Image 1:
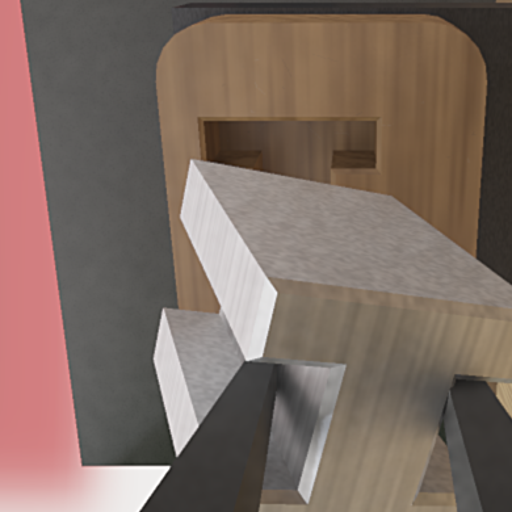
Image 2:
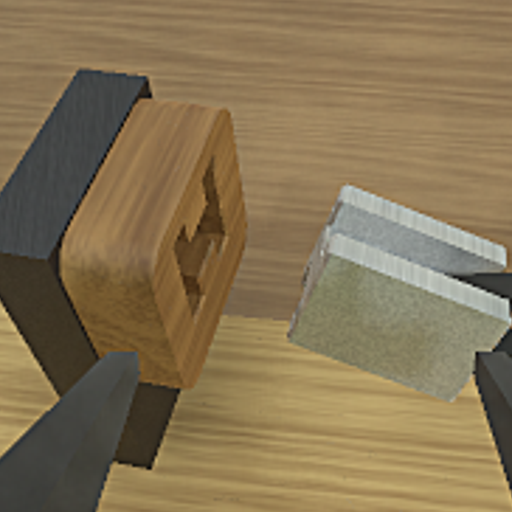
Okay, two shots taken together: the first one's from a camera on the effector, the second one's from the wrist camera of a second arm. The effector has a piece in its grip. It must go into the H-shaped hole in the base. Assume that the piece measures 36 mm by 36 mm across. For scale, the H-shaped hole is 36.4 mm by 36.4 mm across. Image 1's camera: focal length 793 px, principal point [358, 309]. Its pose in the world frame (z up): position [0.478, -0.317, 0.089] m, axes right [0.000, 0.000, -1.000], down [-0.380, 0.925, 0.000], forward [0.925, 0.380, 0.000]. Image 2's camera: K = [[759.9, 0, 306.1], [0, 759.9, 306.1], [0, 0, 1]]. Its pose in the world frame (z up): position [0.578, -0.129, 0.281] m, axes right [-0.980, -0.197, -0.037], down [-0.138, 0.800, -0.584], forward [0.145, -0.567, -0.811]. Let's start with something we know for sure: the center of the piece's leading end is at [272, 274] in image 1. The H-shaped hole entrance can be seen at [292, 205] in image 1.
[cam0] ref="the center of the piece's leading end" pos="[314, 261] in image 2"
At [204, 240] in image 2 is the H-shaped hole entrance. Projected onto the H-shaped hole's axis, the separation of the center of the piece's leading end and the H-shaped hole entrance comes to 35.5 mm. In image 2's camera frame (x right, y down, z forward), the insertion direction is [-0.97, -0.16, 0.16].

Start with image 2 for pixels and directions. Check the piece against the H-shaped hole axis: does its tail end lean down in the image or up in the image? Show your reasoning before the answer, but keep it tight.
Tip at [314, 261]
50 mm back along its center line: [466, 319]
If it were straight, that would be at [483, 287]
The difference has a component of 35.9 px down in the image
At about 3.36 px/mm, that's 35.9 / 3.36 = 10.7 mm
Its tail end leans asin(10.7 / 50) = 12° that way, so its tip points up in the image
So: Down
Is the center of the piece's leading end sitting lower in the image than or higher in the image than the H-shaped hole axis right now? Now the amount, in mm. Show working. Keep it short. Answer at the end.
Tip at [314, 261], H-shaped hole at [204, 240]
Gap along the axis ≈ 35.5 mm
Pushed straight in, it lands at [201, 243]
Its miss has a component of 3.2 px down in the image
Scale that way ≈ 3.25 px/mm
Offset = 3.2 / 3.25 = 1.0 mm
So: Lower, 1.0 mm
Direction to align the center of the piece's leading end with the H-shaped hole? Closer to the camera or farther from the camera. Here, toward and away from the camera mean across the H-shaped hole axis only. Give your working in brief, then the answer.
Image 2: tip at [314, 261], H-shaped hole at [204, 240]
Image 1: tip at [272, 274], H-shaped hole at [292, 205]
Let g be the gap along the axis, d the offset away from image 2's camera, and s the offset downward in image 2
s ≈ 1.0 mm
In image 2 it looks 33.2 mm out along the axis: 0.95 g + 0.3 d = 33.2
In image 1 it looks 12.7 mm out along the axis: 0.29 g - 0.78 d + 0.56 s = 12.7
Solving: g = 35.7 mm, d = -2.3 mm
So: Farther
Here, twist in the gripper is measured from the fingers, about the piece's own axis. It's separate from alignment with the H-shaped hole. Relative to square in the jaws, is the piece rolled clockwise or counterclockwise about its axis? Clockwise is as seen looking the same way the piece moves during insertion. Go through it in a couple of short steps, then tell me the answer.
Across its tip, its midline runs from [296, 300] to [334, 218]
Square in the fingers, that would run from [299, 290] to [332, 228]
So it's rolled about 15° clockwise
So: Clockwise
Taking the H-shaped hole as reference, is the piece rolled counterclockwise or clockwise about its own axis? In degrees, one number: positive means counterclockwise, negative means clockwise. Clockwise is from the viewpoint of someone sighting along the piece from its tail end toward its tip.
-15
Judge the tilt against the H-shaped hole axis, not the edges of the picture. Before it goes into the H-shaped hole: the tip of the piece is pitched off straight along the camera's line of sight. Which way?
Toward the lens
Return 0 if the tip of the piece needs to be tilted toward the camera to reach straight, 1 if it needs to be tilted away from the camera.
1
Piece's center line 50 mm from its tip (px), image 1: [366, 417]
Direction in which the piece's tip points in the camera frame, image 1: [-0.33, -0.39, 0.86]
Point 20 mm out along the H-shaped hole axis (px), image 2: [266, 250]
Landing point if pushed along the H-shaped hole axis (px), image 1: [288, 215]
